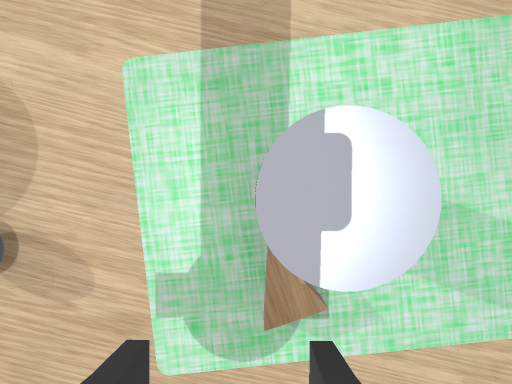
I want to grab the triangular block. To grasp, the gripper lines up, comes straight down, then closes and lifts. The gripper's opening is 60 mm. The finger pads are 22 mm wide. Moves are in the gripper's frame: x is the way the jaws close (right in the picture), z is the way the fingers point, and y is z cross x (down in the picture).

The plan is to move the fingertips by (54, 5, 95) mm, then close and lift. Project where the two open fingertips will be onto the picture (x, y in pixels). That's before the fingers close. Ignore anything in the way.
(278, 297) and (369, 298)

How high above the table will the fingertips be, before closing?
10 mm

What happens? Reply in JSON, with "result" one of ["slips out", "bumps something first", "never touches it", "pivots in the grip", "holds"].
{"result": "bumps something first"}
